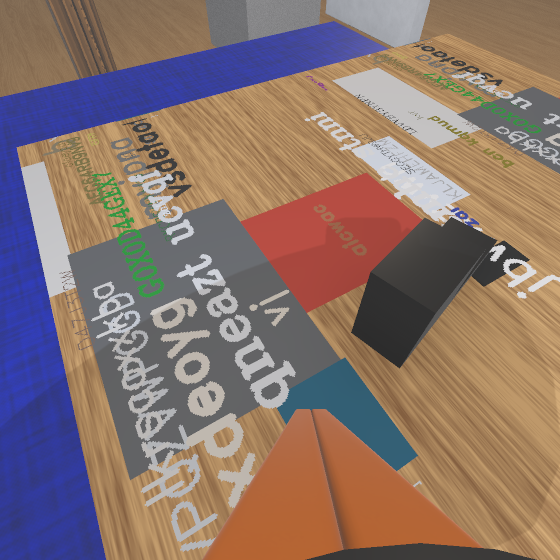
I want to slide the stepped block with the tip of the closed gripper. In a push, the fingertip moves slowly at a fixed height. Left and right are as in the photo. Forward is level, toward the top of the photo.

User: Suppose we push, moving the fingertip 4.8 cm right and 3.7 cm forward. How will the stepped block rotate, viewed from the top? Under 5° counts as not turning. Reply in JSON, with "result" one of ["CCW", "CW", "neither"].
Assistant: {"result": "CCW"}
